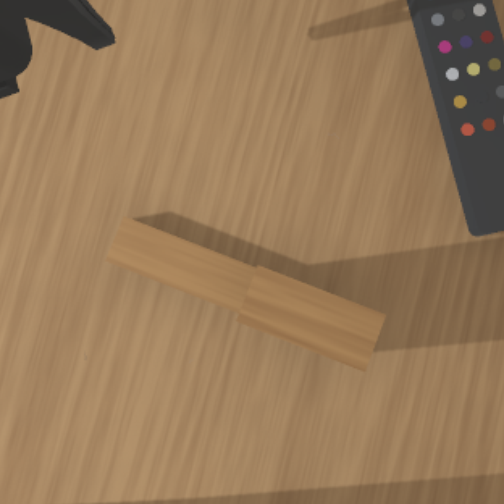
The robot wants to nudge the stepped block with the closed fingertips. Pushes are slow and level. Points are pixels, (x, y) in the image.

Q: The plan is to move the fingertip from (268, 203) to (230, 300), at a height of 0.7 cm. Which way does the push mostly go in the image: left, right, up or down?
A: down

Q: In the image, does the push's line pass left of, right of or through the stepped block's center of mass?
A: Left of it

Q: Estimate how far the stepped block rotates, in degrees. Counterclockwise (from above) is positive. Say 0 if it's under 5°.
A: 27
